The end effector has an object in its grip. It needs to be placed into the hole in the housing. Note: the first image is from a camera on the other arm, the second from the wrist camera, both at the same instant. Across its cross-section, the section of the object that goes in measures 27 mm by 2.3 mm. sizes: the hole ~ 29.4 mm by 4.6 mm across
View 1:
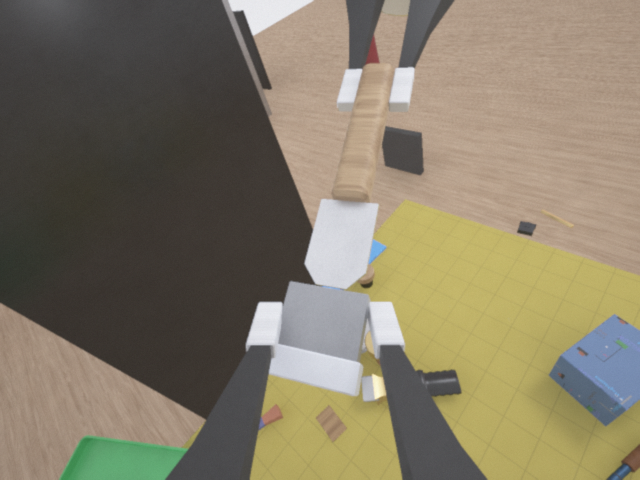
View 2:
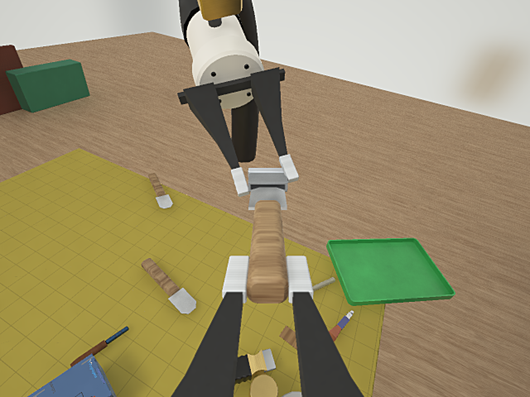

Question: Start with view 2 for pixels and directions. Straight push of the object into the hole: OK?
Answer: Yes. It's lined up and straight, so guide it straight in.
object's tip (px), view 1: [330, 286]
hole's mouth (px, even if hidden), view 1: [330, 290]
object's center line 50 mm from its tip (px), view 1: [353, 186]
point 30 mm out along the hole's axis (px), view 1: [344, 226]
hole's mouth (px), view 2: [267, 187]
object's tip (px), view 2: [267, 187]
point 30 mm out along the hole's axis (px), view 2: [267, 201]
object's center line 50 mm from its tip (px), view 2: [267, 214]
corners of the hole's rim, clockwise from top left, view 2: [250, 184], [285, 184], [285, 189], [250, 189]
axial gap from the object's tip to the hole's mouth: 1.6 mm
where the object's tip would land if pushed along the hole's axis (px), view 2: [267, 187]
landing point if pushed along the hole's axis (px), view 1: [330, 290]
